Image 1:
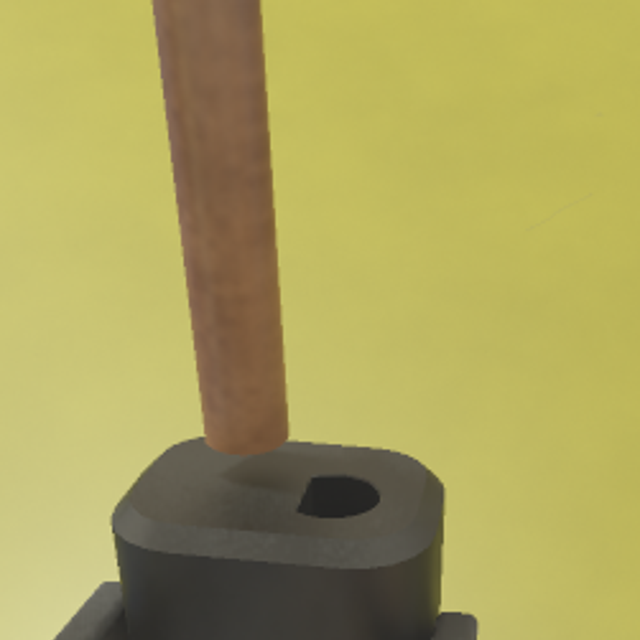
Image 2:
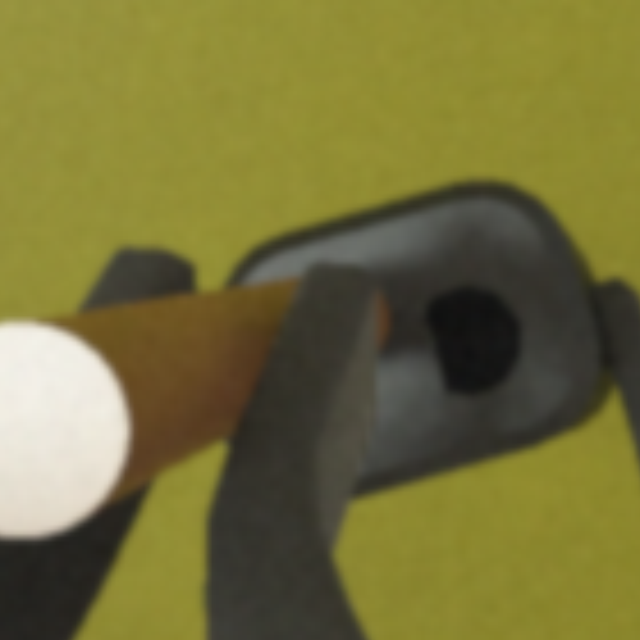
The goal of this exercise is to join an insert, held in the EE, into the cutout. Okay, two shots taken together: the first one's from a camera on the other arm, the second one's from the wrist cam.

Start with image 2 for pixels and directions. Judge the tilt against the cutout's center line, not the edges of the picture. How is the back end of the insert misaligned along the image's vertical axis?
Tilted down

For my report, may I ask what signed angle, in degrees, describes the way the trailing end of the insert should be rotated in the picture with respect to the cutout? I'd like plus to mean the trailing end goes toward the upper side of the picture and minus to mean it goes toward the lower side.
+5°

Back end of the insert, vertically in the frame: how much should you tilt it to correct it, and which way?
5°, up

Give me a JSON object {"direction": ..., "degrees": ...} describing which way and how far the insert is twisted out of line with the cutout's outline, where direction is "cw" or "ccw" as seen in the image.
{"direction": "cw", "degrees": 21}

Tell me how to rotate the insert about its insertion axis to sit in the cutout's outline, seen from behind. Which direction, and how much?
Counterclockwise, 21 degrees

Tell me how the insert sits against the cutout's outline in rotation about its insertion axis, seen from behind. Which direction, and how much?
Clockwise, 21 degrees

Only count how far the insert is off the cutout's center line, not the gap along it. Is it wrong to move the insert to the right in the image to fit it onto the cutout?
No

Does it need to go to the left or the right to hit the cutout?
right

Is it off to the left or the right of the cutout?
left

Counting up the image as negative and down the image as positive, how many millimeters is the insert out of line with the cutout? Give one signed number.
-1.4 mm

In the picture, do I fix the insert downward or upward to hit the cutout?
Fix it downward in the picture.

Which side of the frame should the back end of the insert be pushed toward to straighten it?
Left

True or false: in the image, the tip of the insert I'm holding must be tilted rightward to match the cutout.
True

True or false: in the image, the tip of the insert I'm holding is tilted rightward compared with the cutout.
False
